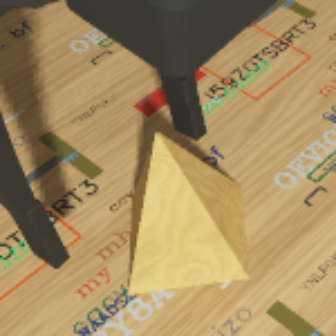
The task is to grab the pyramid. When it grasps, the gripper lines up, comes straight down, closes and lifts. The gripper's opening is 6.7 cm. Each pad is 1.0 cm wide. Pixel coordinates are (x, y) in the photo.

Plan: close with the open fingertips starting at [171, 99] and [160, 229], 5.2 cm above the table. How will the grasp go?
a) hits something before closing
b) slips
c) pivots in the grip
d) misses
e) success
e
